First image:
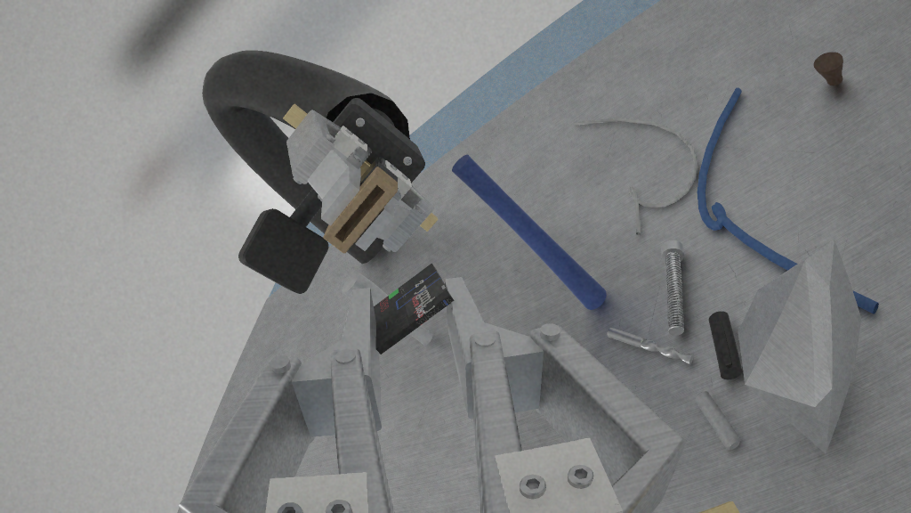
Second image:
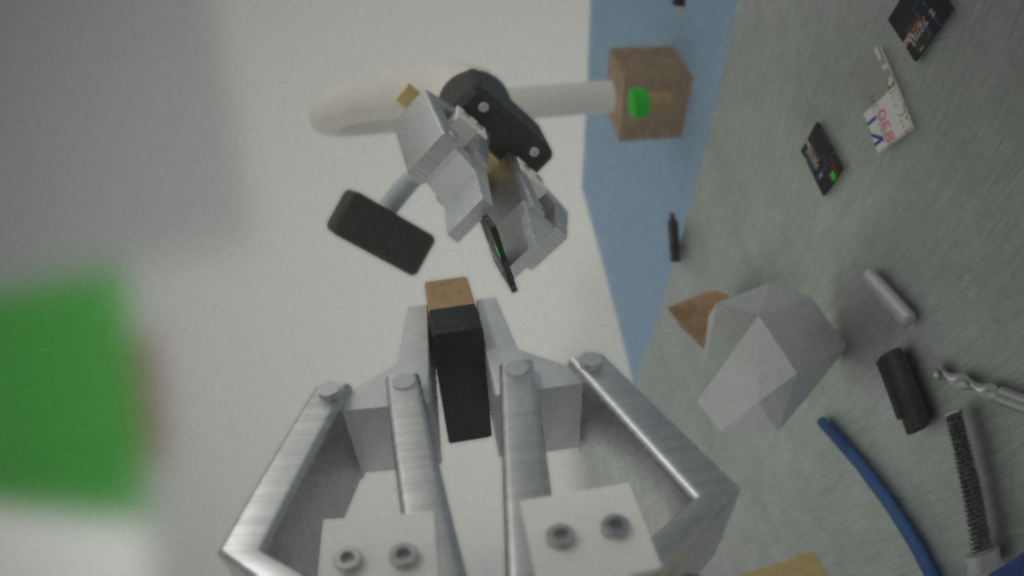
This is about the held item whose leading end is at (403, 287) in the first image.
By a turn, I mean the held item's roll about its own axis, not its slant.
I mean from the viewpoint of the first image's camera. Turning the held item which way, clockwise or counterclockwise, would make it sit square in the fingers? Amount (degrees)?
clockwise, 30 degrees

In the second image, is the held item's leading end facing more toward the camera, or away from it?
toward

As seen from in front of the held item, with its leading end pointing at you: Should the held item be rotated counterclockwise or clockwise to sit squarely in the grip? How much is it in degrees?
counterclockwise, 30 degrees

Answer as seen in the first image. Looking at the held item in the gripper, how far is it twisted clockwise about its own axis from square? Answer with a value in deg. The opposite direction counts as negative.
-30

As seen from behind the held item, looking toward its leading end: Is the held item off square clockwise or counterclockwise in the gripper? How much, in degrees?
counterclockwise, 30 degrees
